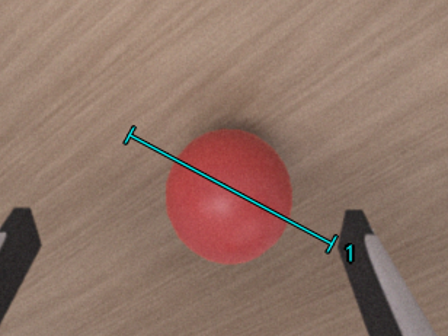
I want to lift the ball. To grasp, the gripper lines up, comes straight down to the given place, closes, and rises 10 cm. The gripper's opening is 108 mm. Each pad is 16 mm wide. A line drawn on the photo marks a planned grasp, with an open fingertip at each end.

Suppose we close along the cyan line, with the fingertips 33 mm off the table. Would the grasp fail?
No.
